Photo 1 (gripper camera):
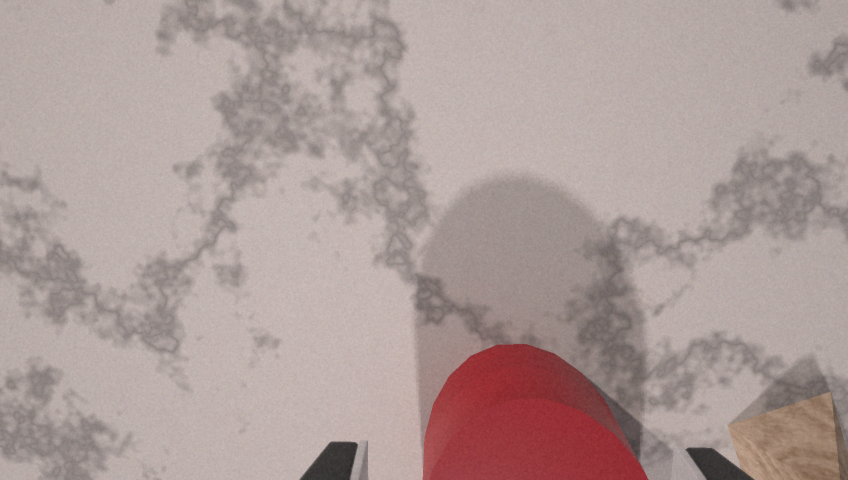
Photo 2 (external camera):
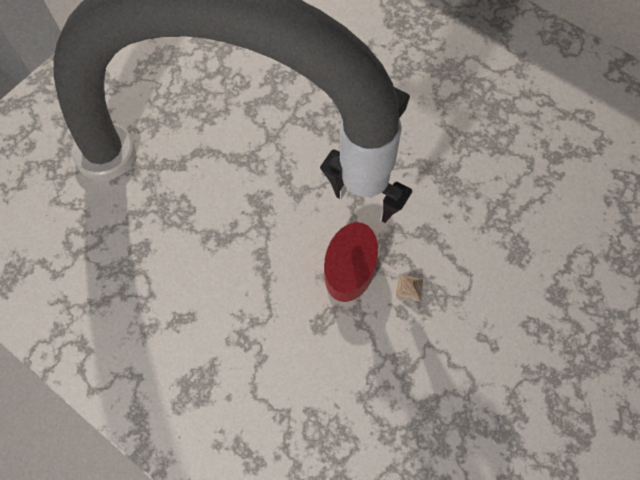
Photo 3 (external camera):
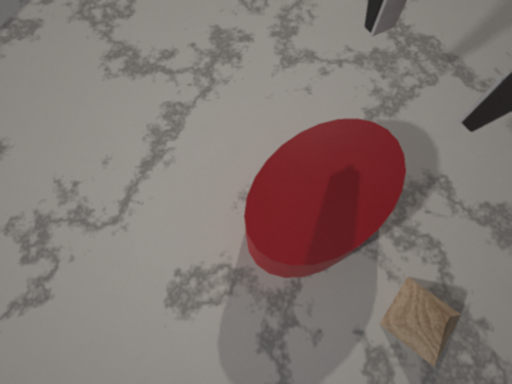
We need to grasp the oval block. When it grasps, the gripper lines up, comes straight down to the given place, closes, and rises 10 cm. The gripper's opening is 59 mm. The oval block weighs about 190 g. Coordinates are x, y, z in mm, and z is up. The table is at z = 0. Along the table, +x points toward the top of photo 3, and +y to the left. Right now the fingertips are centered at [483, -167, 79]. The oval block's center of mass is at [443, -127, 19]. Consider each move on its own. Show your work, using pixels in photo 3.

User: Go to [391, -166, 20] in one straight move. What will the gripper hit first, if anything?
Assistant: Path of the gripper's tip: [423, 70] to [403, 288]
Height above the table: 79 mm to 20 mm
After 76 mm, a finger hits the oval block at [382, 174].
Answer: The oval block

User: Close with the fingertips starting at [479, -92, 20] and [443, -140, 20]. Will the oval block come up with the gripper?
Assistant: Open fingertips: [262, 146] and [342, 196]
Their height above the table: 20 mm
Way in: a finger hits the oval block at [345, 193].
Answer: No.

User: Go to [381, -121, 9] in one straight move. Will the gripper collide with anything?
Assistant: Path of the gripper's tip: [423, 70] to [316, 310]
Height above the table: 79 mm to 9 mm
After 77 mm, a finger hits the oval block at [334, 168].
Answer: Yes
